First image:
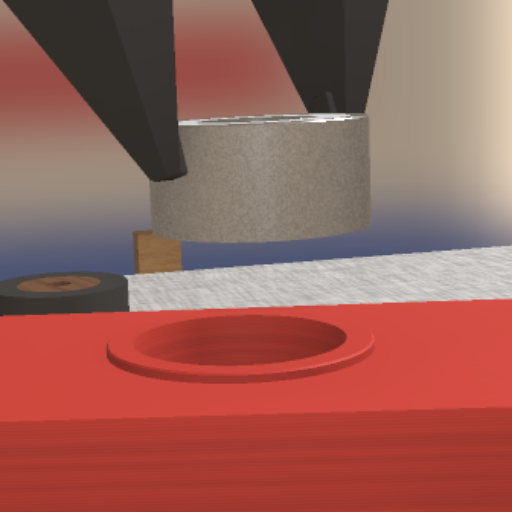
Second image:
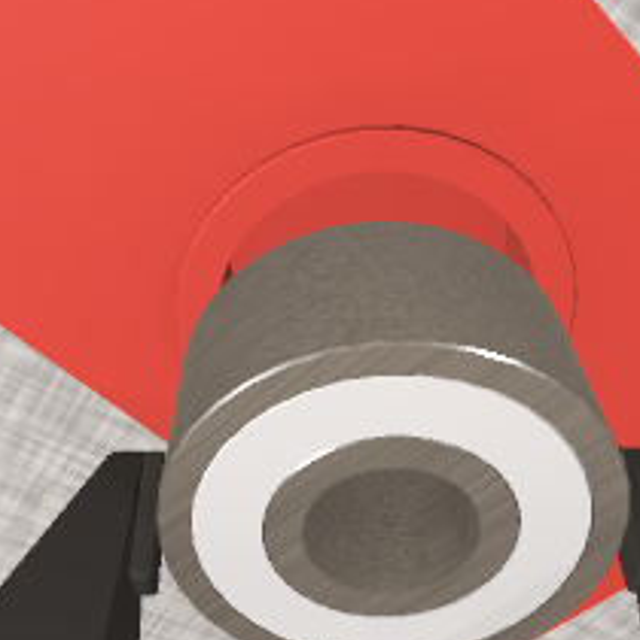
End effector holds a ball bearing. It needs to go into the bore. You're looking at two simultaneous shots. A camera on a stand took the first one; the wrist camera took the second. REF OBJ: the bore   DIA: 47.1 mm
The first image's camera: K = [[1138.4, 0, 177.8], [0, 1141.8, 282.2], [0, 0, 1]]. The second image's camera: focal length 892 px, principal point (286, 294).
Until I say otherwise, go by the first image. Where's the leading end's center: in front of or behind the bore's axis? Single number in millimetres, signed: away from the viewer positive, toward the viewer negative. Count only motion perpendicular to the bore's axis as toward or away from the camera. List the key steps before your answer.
The first image: leading end at (260, 226), bore at (239, 338)
The second image: leading end at (374, 392), bore at (376, 318)
Let g be the gap along the axis, d the offset away from the first image's camera, and s the offset to the right in the first image
s ≈ 5.5 mm
In the first image it looks 23.7 mm out along the axis: 0.97 g + 0.23 d = 23.7
In the second image it looks -1.5 mm across the axis (right is positive): -0.82 d - 0.58 s = -1.5
Solving: g = 24.9 mm, d = -2.1 mm
Final answer: -2.1
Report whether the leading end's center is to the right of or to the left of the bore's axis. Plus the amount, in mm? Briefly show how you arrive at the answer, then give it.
Leading end at (260, 226), bore at (239, 338)
Gap along the axis ≈ 24.8 mm
Pushed straight in, it lands at (264, 339)
Its miss has a component of 25.1 px to the right
Scale that way ≈ 4.57 px/mm
Offset = 25.1 / 4.57 = 5.5 mm
Final answer: right, 5.5 mm
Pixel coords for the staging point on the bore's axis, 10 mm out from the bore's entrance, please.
(237, 293)
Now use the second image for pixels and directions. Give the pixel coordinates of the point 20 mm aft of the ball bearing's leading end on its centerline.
(388, 513)
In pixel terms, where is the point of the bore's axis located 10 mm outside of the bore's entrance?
(381, 357)
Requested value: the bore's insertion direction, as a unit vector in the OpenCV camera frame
[0.01, -0.52, 0.85]
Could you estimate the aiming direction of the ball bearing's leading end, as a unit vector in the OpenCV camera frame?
[0.01, -0.53, 0.85]
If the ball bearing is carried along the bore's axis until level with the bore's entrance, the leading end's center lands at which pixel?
(361, 287)
